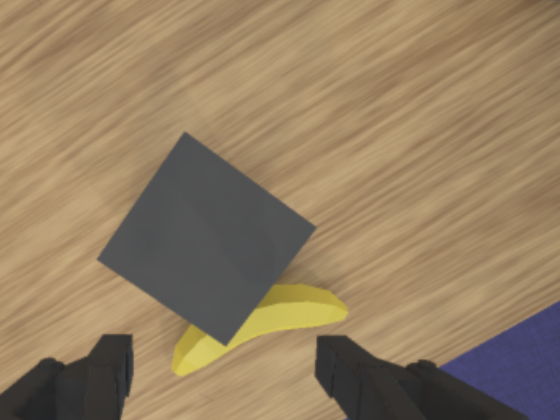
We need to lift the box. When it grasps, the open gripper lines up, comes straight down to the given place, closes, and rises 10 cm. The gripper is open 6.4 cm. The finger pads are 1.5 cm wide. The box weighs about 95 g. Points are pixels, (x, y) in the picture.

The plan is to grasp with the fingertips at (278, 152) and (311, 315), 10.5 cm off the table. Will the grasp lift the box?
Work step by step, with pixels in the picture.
Way in: clear.
Between the pads: nothing. They close 0.9 cm short of it.
Answer: No.
